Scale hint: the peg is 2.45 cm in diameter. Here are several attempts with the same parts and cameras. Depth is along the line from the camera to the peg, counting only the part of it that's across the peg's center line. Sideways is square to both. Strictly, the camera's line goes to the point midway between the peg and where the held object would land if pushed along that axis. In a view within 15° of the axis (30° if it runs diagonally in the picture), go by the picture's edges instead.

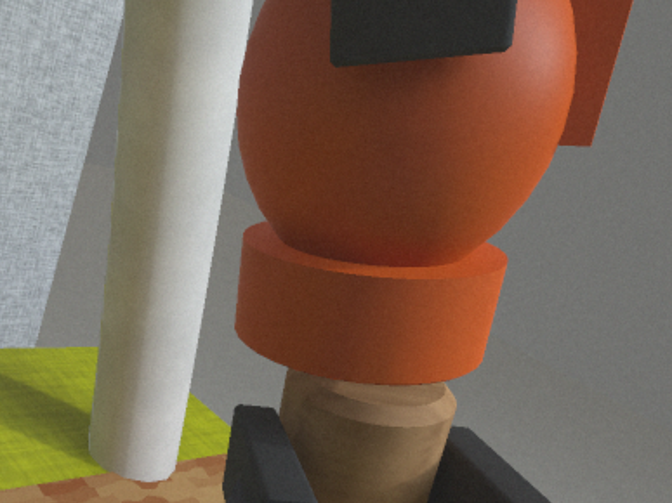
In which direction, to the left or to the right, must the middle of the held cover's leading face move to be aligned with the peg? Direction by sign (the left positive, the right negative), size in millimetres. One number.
-3.7
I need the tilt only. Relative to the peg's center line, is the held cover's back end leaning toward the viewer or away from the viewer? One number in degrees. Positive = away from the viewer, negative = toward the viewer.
0
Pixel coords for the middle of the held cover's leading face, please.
[354, 336]

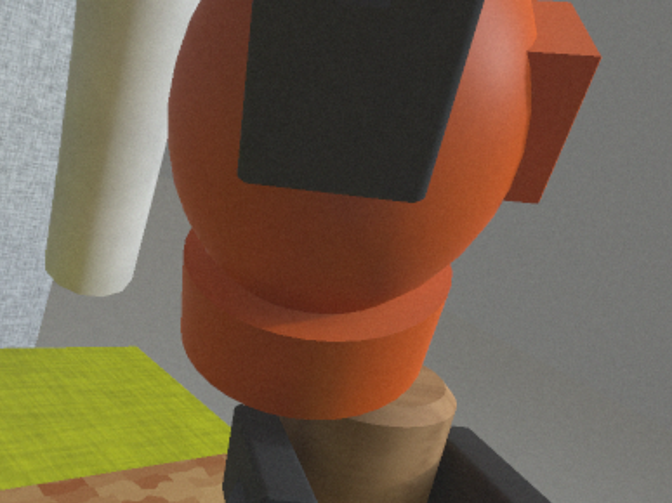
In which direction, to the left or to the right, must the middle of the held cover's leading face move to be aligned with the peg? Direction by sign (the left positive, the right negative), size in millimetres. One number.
-11.2
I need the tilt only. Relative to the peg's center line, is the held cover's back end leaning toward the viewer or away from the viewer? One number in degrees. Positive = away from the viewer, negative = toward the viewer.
-19
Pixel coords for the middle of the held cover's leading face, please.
[299, 333]

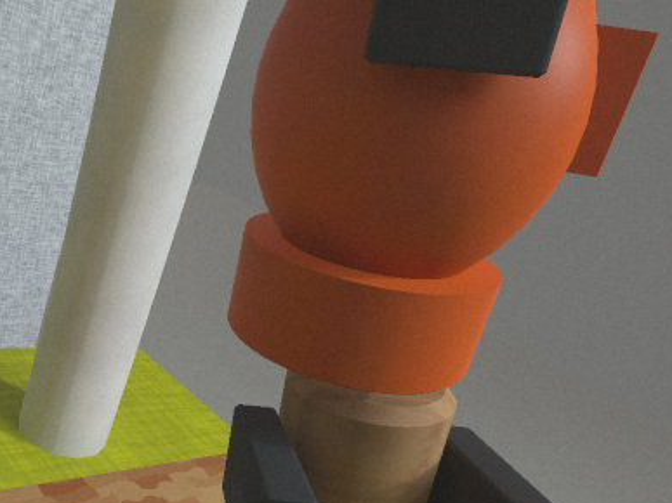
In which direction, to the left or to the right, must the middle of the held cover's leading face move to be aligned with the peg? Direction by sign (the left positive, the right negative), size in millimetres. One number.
-5.1
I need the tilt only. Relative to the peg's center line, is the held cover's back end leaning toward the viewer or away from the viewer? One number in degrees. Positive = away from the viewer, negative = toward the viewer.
-1
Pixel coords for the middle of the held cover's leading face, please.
[343, 336]
